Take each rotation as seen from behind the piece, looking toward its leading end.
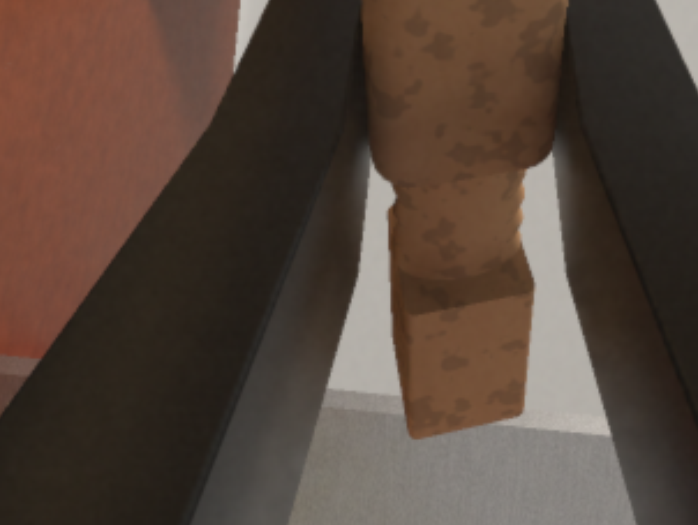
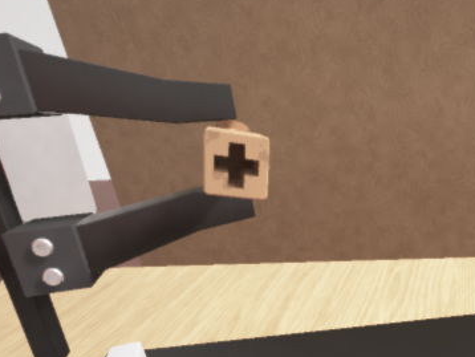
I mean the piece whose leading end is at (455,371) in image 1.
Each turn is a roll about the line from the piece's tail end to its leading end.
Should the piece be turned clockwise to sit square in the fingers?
Yes
